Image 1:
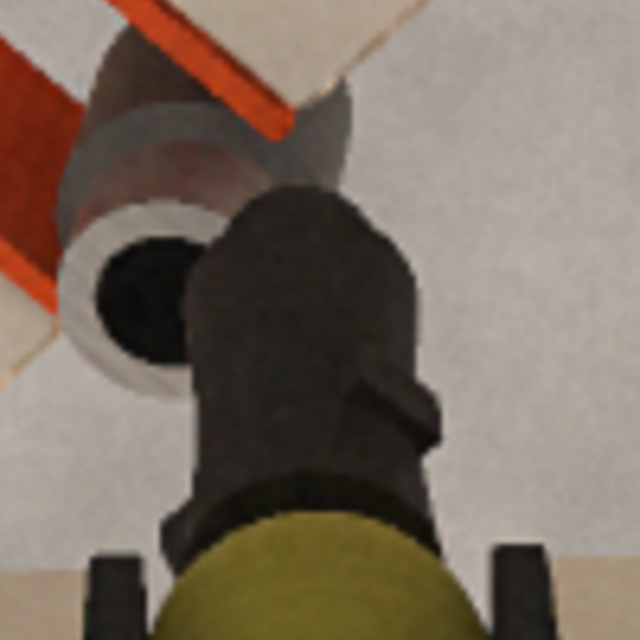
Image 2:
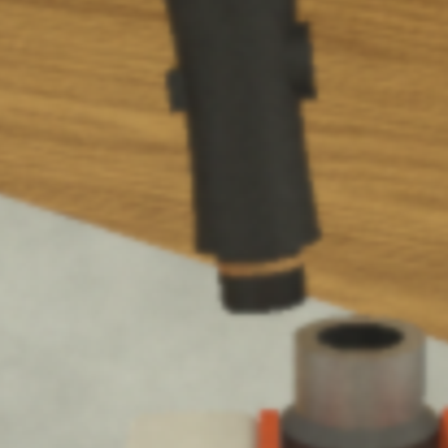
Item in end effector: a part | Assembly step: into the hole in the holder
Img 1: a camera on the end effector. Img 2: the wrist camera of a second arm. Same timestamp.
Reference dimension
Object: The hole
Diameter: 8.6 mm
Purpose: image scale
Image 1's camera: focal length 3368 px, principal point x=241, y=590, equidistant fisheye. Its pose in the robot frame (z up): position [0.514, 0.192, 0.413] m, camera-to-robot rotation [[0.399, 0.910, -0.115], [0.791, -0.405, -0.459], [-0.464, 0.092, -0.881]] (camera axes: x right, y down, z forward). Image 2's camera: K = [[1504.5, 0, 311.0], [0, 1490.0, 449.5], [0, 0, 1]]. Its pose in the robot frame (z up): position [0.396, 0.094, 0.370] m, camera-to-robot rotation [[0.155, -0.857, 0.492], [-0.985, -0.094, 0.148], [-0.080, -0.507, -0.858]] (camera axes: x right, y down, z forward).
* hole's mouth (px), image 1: x=170, y=303
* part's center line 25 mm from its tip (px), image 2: x=235, y=37
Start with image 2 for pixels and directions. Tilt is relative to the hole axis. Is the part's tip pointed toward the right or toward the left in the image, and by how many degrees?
Toward the right, 5°
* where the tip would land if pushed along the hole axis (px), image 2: x=265, y=332
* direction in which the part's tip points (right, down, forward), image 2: [0.10, 0.94, 0.32]
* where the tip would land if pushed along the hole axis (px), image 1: x=304, y=222
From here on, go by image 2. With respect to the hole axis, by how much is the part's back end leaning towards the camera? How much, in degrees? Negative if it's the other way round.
-5
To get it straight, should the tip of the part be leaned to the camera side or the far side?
Lean it 5° to the far side.
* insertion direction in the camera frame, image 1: [0.12, -0.59, 0.80]
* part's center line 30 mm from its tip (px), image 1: x=313, y=584
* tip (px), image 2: x=264, y=304
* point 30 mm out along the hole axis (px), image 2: x=362, y=15
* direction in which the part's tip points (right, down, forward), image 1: [-0.01, -0.59, 0.81]
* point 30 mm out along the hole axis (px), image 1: x=83, y=633
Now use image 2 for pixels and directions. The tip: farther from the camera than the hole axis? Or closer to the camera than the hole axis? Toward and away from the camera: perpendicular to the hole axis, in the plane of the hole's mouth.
farther
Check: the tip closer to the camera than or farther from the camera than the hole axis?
farther
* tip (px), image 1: x=298, y=249
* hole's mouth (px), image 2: x=359, y=336
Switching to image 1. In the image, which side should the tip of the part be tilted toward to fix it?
Right
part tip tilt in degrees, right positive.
-7
